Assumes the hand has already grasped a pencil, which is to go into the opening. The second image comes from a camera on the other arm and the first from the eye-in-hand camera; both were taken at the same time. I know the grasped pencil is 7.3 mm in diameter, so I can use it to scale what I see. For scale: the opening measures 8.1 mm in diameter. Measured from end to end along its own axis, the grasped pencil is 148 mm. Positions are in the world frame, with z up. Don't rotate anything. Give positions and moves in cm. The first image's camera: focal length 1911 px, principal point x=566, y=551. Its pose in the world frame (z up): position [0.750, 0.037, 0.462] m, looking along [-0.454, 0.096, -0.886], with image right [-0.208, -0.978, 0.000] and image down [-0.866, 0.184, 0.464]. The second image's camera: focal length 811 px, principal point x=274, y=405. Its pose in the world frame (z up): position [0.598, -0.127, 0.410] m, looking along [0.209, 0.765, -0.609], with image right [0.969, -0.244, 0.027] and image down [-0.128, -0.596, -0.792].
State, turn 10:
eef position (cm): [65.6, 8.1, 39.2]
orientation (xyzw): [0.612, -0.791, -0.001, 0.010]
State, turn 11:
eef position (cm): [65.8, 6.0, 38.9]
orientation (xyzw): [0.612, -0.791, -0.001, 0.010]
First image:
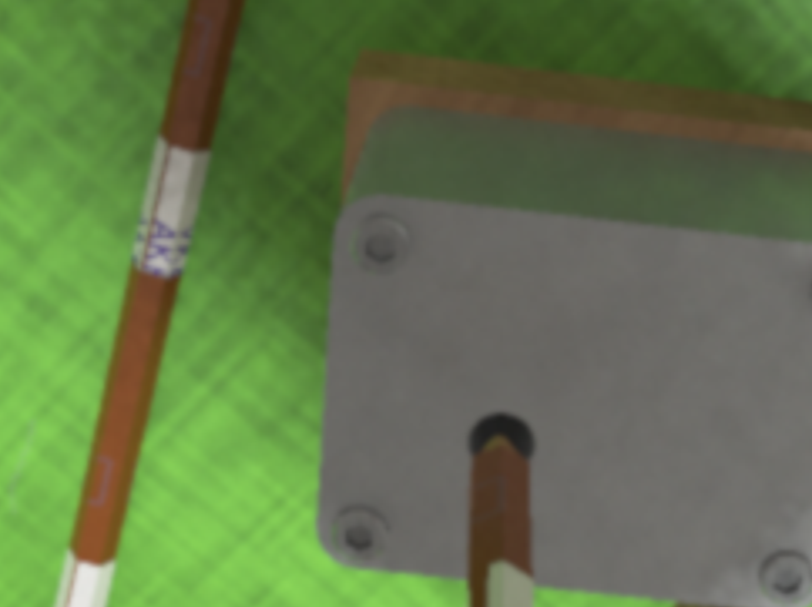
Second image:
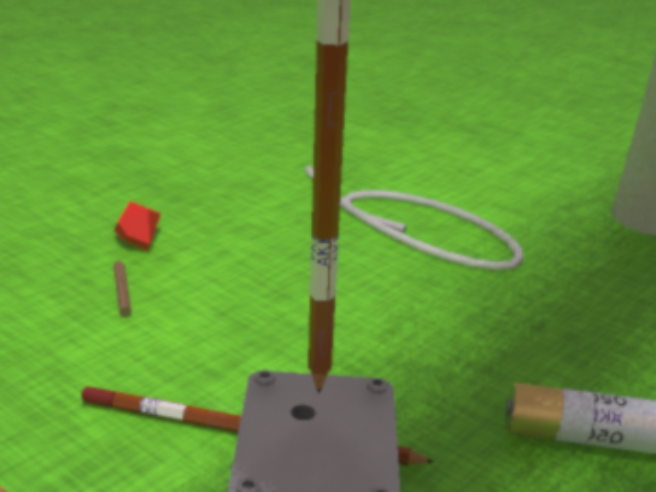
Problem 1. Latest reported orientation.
[0.612, -0.791, -0.001, 0.010]
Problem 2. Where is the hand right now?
[65.8, 6.0, 38.9]
